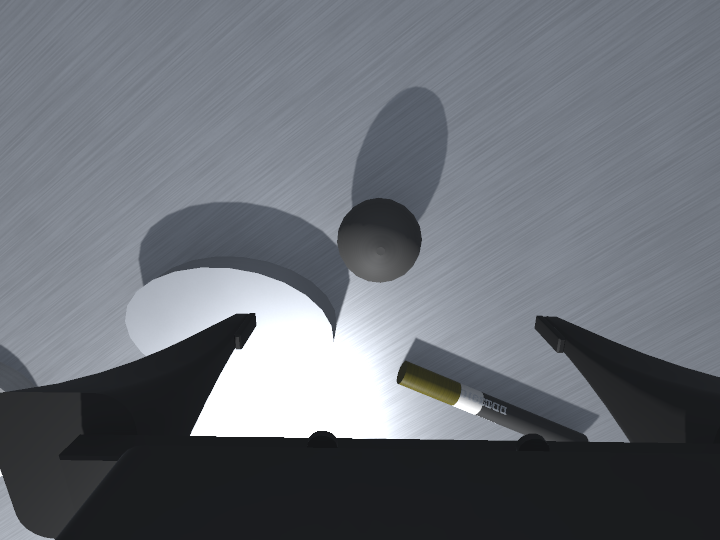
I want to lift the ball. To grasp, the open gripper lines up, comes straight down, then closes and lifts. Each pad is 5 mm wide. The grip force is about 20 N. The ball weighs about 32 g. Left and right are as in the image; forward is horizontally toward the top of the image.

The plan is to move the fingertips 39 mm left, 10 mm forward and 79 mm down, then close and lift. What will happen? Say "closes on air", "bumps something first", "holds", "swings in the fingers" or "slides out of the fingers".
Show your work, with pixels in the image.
Open fingertips: [224, 240] and [404, 241]
Their height above the table: 31 mm
Way in: a finger hits the ball at [407, 247].
Answer: bumps something first

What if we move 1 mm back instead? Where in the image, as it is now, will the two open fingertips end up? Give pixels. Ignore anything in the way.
[256, 322] and [534, 325]
